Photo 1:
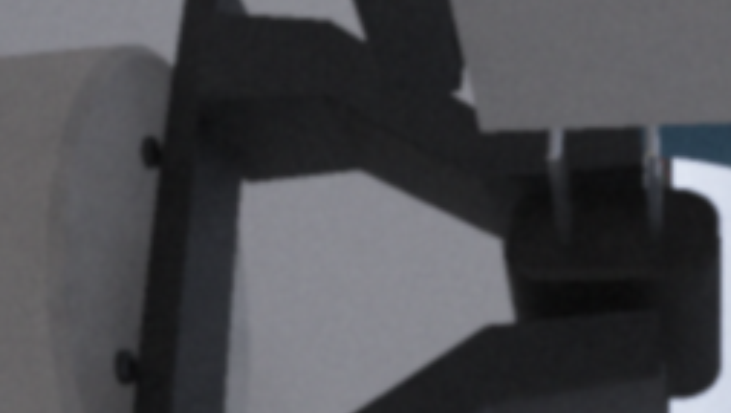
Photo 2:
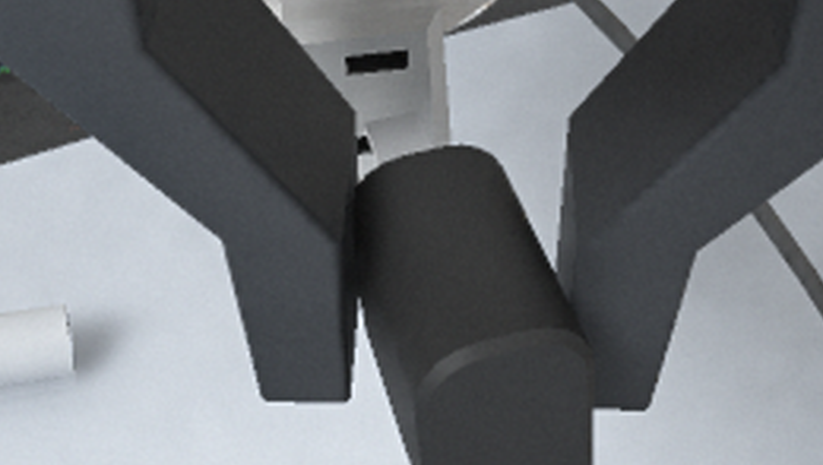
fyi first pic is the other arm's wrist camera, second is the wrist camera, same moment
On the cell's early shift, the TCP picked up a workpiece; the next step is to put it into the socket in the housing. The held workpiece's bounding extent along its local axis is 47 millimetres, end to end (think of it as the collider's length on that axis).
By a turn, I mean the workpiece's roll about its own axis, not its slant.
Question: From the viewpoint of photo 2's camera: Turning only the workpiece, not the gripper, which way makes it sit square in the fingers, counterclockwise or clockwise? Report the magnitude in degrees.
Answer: clockwise, 5°
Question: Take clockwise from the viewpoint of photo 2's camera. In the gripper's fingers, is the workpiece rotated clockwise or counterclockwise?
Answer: counterclockwise
